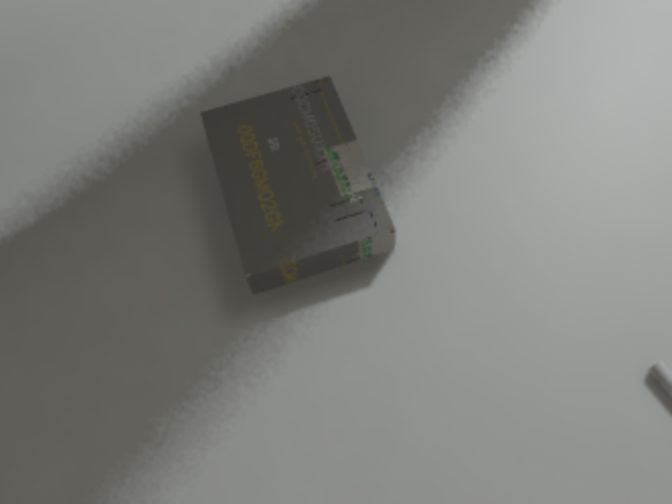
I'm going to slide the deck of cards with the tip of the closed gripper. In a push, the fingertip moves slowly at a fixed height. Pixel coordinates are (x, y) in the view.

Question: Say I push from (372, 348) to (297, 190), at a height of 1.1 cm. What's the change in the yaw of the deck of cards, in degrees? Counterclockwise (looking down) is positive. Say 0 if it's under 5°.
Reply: 0
